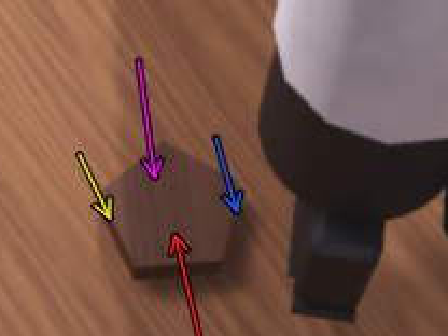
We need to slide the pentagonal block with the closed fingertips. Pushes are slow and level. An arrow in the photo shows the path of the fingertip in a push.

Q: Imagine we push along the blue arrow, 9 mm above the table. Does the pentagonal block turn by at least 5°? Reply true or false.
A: true
